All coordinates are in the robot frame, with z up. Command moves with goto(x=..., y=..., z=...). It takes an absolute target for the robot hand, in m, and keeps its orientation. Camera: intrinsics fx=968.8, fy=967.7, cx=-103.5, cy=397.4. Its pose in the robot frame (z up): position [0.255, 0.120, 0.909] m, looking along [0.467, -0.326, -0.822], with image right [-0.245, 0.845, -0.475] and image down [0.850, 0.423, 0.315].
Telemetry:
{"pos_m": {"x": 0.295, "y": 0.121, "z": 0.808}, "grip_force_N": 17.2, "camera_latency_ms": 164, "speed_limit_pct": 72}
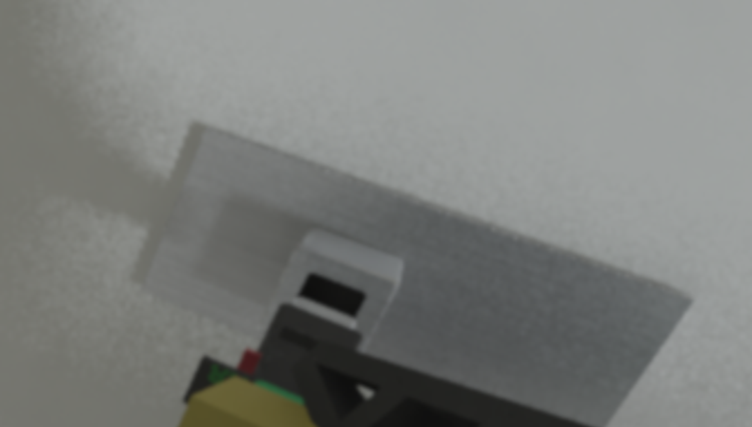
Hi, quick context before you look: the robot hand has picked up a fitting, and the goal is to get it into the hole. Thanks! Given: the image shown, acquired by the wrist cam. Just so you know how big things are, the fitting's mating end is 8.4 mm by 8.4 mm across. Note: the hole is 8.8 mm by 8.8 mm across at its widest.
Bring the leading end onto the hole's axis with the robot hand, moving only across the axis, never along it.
goto(x=0.295, y=0.121, z=0.808)
